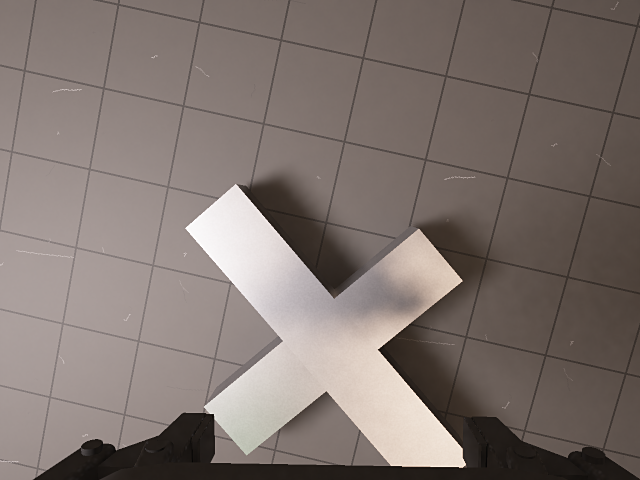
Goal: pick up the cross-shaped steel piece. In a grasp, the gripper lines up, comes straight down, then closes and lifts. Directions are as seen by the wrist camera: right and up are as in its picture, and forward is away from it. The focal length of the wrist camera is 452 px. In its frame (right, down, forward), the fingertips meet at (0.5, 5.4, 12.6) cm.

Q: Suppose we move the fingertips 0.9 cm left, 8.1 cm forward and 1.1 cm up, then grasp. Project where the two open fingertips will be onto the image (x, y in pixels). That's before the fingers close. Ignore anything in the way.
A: (236, 335) and (386, 336)

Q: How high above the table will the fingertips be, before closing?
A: 0.7 cm

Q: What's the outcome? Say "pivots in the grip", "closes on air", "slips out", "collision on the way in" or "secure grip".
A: collision on the way in
